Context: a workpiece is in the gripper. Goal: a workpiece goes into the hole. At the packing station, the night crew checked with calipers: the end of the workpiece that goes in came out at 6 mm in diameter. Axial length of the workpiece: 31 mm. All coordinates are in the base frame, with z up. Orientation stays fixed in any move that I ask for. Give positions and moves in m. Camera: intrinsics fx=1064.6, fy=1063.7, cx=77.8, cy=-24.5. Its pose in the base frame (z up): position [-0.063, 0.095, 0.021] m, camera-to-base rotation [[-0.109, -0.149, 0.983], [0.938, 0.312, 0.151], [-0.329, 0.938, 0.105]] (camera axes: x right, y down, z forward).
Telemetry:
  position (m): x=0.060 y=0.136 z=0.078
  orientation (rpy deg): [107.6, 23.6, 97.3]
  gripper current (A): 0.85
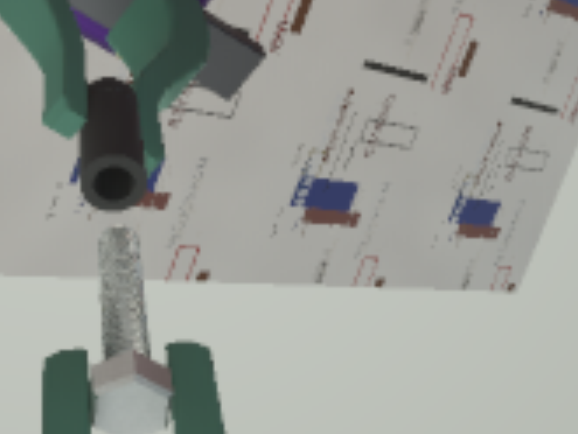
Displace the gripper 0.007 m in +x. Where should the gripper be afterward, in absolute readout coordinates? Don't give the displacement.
x=0.067 y=0.136 z=0.078
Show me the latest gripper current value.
0.85 A
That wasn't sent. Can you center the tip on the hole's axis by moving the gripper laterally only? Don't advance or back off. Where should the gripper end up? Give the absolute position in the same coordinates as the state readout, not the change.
x=0.060 y=0.136 z=0.078
